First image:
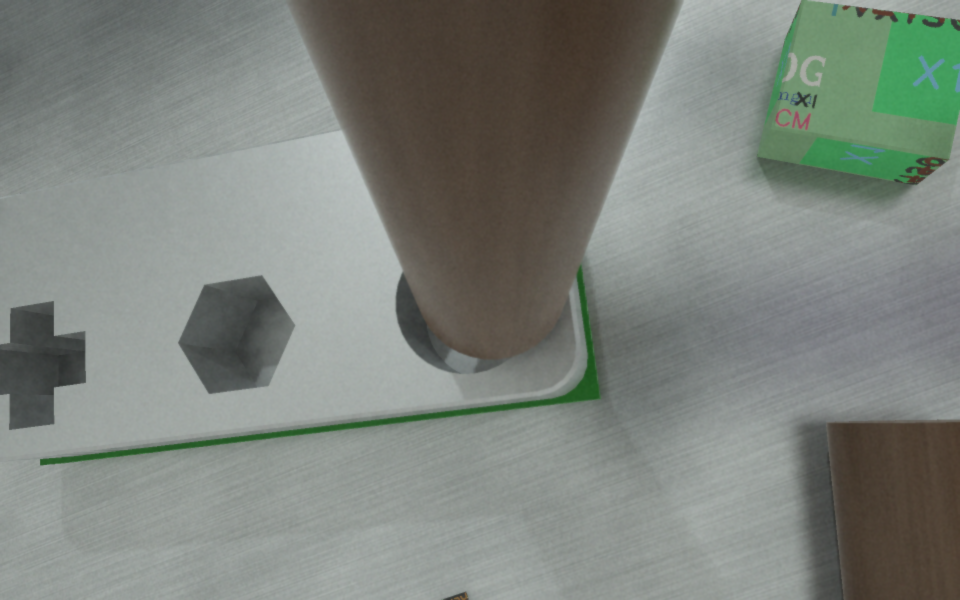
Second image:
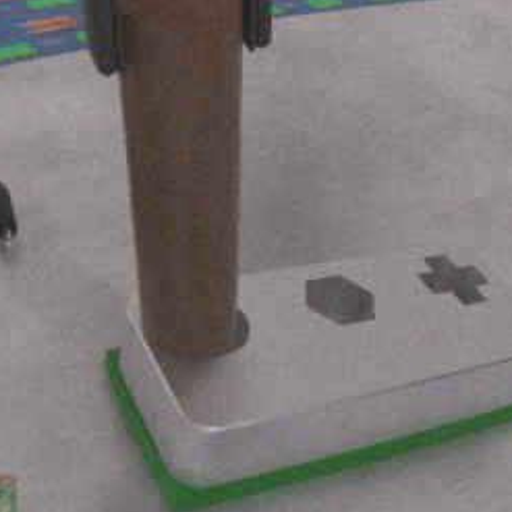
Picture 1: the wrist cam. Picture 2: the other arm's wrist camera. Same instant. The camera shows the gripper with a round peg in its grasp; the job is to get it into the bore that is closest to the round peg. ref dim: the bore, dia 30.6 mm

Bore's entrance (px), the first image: [466, 299]
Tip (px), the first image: [491, 285]
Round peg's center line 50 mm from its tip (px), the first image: [489, 181]
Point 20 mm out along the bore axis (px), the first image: [441, 282]
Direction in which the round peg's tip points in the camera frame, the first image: [0.02, 0.25, 0.97]
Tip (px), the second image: [188, 321]
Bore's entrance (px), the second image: [203, 323]
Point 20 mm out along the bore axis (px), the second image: [212, 274]
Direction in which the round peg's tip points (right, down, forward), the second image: [0.11, 0.66, 0.74]
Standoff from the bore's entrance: 3.2 mm
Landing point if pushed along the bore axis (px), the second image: [187, 329]
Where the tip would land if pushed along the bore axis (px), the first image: [494, 288]
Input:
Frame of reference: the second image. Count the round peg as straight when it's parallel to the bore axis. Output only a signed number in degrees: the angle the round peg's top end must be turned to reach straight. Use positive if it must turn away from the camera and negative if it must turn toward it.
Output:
9
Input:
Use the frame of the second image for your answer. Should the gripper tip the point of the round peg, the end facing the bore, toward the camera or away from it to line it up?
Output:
Toward the camera
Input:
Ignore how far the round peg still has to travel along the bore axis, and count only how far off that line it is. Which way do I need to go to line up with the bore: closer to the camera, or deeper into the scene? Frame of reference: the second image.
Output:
Deeper into the scene.
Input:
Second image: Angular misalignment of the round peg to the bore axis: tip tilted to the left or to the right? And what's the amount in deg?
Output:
Right, 7 deg
